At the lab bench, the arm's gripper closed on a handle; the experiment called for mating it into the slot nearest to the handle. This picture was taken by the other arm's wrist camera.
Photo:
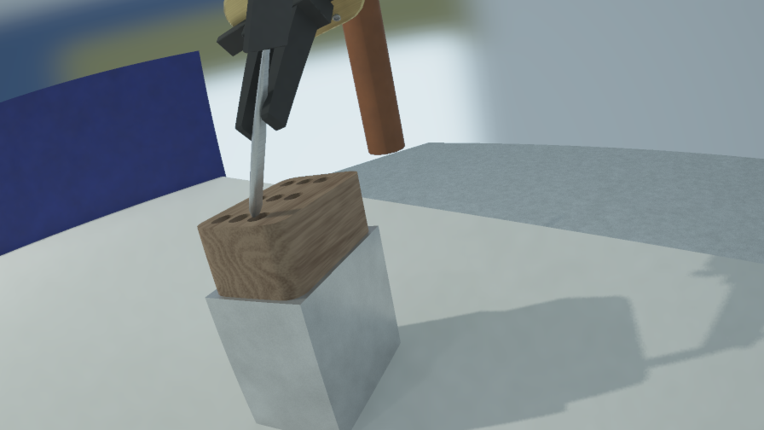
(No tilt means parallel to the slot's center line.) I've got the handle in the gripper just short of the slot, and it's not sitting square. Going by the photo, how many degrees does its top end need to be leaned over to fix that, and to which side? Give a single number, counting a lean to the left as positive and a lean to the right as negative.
14°
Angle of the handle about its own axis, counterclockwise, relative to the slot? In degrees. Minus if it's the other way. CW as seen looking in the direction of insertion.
1
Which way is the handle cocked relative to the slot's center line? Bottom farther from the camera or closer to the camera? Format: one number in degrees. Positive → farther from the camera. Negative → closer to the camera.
19
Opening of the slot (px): [258, 216]
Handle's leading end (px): [255, 214]
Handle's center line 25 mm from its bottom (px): [257, 168]
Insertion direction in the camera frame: [0.17, 0.94, 0.29]
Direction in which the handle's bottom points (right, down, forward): [-0.17, 0.85, 0.49]
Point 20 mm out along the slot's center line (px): [248, 177]
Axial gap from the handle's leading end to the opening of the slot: 1 mm
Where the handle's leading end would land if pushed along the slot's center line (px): [256, 217]
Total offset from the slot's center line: 2 mm
